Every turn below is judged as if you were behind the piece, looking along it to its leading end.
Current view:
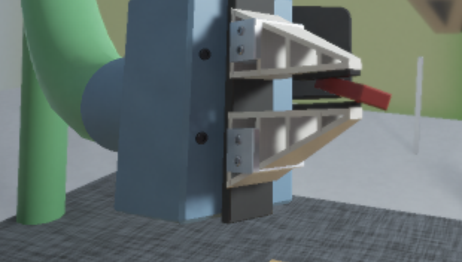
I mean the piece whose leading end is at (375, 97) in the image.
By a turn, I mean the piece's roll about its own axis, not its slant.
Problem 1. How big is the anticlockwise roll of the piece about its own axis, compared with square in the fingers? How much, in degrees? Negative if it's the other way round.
+18.4
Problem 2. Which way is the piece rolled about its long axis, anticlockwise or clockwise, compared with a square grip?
anticlockwise
